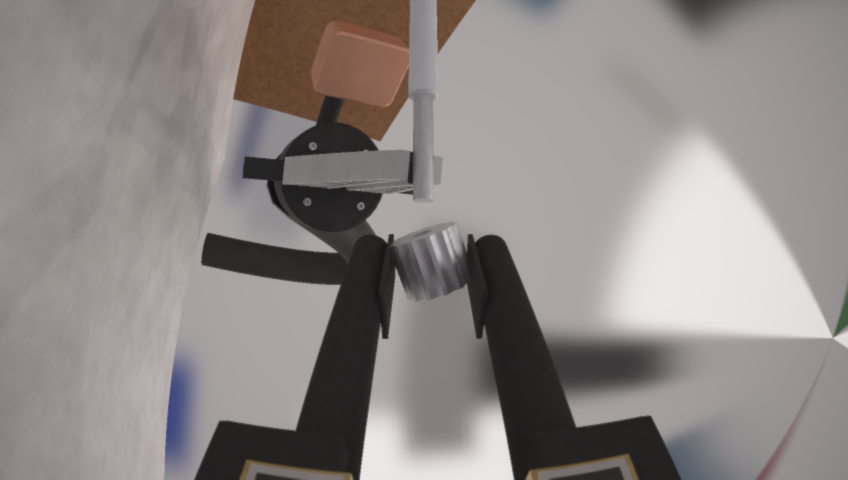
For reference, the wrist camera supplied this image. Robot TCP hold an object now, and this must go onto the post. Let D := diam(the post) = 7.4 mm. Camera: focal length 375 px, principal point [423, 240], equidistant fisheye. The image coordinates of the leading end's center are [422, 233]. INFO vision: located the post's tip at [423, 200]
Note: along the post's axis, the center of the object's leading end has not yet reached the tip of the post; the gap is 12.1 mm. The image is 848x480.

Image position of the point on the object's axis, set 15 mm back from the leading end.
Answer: [436, 275]
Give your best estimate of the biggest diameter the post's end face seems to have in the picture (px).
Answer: 21 px
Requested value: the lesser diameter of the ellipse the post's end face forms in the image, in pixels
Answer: 4 px
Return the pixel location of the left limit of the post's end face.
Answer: [412, 200]
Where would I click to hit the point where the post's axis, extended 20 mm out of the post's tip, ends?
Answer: [423, 257]
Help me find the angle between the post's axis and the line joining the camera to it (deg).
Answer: 78.8°
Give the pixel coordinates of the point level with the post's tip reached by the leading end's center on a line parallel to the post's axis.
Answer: [422, 197]
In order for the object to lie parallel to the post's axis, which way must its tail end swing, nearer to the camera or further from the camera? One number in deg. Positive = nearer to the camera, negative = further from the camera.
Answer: 14.1
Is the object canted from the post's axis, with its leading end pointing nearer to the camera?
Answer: yes
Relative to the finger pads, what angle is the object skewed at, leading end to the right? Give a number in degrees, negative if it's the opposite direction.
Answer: -18.6
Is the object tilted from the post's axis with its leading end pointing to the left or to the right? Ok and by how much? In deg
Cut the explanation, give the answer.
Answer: left, 18.6°
